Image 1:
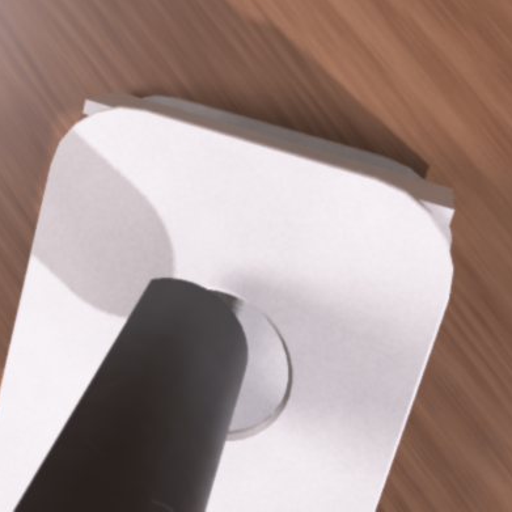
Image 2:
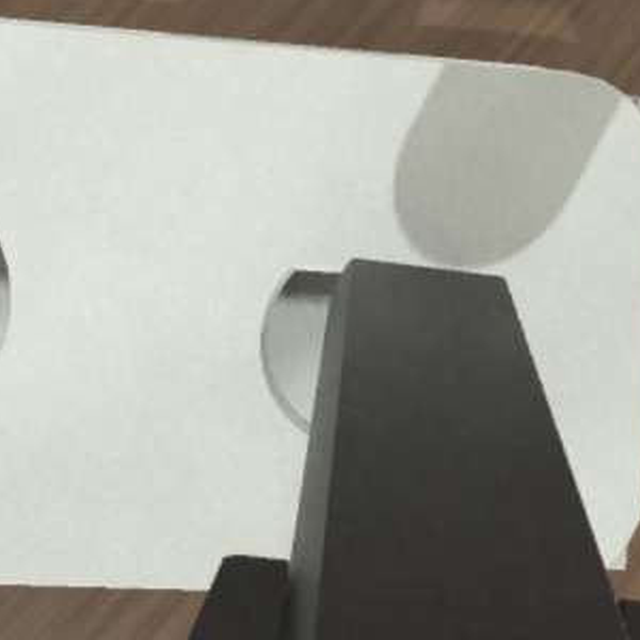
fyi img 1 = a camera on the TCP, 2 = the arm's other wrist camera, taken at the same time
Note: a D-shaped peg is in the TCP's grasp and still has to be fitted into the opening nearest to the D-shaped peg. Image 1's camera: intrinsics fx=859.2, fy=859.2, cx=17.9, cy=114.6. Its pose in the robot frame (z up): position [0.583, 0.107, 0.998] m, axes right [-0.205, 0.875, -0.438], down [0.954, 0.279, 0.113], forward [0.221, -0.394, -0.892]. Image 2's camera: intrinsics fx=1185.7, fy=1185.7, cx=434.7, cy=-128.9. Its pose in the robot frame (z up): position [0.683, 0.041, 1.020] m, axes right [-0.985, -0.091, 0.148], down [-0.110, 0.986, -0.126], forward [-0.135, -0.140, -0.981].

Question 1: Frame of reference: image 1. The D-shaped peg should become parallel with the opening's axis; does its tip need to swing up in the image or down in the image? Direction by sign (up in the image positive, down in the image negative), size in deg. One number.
-7

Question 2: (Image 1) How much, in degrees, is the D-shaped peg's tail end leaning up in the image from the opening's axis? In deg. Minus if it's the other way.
-7

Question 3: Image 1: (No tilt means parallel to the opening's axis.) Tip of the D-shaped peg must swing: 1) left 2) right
2

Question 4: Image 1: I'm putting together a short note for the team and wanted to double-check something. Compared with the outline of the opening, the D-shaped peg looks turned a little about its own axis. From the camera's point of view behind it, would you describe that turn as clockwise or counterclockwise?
Clockwise

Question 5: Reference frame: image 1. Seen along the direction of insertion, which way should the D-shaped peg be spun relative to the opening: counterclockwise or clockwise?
It should be spun counterclockwise.

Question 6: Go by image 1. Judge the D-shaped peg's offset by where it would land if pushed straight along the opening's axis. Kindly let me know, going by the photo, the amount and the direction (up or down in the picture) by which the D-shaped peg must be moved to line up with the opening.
Down, 7 mm

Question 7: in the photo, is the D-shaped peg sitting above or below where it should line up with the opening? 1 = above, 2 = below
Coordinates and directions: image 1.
1
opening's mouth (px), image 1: [209, 363]
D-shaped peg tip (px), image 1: [175, 344]
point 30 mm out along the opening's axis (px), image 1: [166, 429]
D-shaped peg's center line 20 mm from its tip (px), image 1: [150, 399]
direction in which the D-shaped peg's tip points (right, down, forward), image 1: [0.38, -0.23, 0.90]
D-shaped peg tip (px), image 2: [421, 320]
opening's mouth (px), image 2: [367, 339]
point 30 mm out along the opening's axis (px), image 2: [388, 400]
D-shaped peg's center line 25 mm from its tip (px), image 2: [427, 387]
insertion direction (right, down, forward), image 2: [-0.15, 0.13, 0.98]
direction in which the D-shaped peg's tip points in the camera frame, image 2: [-0.04, 0.05, 1.00]
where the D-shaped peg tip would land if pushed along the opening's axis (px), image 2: [411, 303]
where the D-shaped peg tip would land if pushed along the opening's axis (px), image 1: [190, 325]
